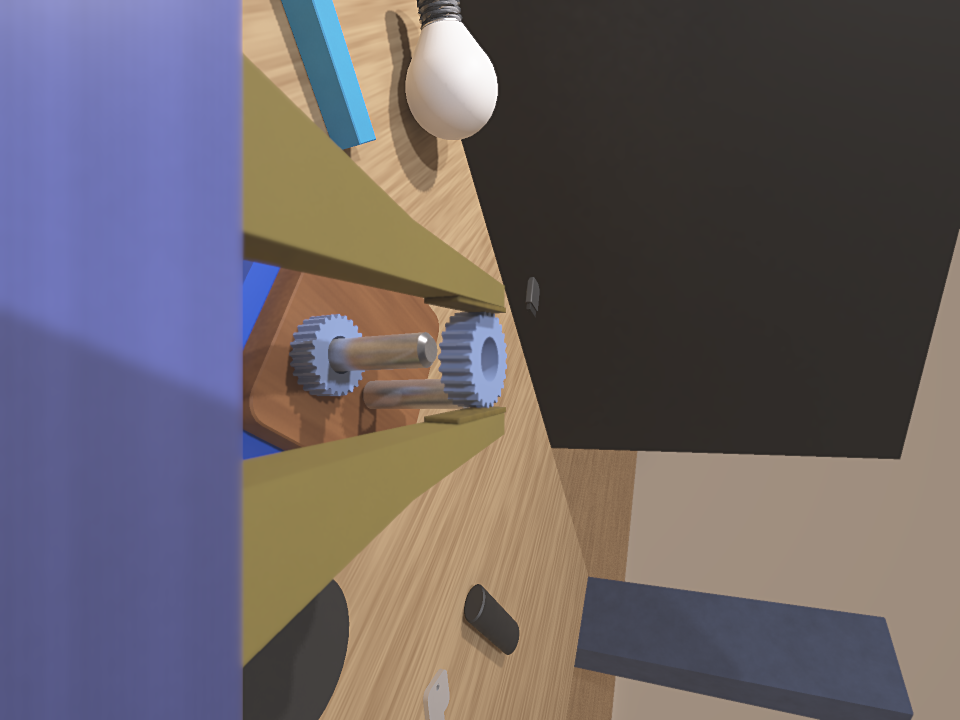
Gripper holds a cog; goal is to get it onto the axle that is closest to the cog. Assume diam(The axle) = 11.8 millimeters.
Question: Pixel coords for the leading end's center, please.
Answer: [460, 359]

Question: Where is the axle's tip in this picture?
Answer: [431, 349]

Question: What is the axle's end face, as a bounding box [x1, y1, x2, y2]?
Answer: [424, 337, 437, 362]

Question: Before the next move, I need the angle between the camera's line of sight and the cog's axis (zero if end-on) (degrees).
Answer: 64°

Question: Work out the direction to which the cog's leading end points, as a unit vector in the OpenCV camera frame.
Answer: [-0.91, 0.00, 0.41]

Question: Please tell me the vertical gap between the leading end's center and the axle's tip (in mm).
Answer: 12.3 mm

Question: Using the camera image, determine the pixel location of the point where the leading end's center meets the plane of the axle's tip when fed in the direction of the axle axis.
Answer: [426, 360]

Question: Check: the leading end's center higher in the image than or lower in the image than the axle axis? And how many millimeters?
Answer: Lower, 3.6 mm

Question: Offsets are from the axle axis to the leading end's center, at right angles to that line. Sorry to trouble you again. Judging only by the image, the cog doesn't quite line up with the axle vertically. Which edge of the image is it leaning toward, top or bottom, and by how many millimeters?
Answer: Bottom, 3.6 mm

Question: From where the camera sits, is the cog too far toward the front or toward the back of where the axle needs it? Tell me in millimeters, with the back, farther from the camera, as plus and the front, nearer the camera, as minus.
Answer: -3.3 mm

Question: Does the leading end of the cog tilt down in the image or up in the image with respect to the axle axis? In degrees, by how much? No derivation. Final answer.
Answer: Up, 2°

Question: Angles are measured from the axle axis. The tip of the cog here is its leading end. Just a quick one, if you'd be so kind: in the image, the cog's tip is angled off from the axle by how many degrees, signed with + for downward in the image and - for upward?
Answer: -2°
